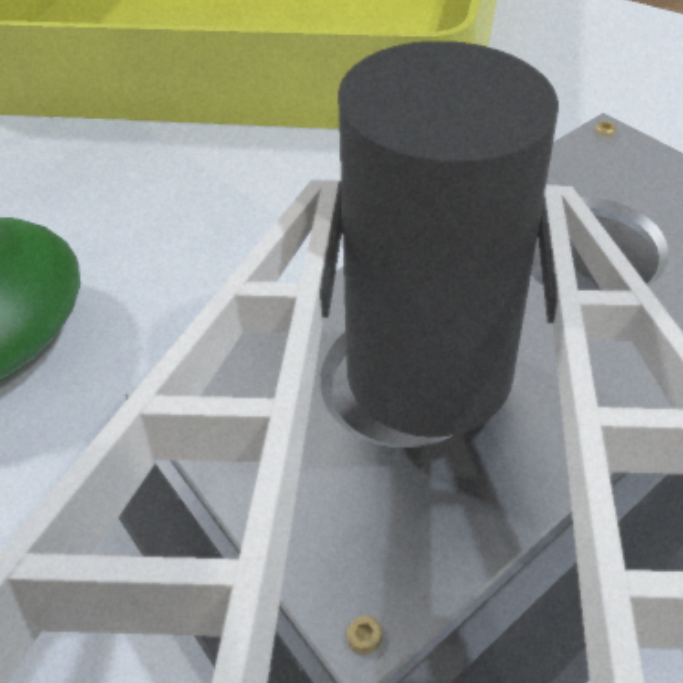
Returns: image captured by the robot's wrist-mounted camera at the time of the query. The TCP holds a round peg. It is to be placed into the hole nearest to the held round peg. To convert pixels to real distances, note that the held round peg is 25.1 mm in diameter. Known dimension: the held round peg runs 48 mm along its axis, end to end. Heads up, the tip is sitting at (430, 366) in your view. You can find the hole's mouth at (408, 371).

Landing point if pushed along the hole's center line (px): (432, 393)
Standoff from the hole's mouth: 6.3 mm
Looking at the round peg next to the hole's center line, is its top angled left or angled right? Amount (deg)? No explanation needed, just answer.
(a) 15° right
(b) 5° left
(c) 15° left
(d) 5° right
d
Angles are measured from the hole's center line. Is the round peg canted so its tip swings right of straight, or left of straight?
Left
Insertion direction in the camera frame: [0.04, 0.77, 0.64]
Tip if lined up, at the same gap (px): (406, 345)
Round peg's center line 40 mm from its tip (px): (444, 150)
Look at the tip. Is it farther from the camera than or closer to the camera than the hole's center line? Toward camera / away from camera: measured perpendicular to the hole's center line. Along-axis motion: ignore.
Closer
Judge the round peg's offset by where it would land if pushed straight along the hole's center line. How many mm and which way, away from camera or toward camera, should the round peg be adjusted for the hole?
4.6 mm away from the camera.
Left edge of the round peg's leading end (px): (346, 369)
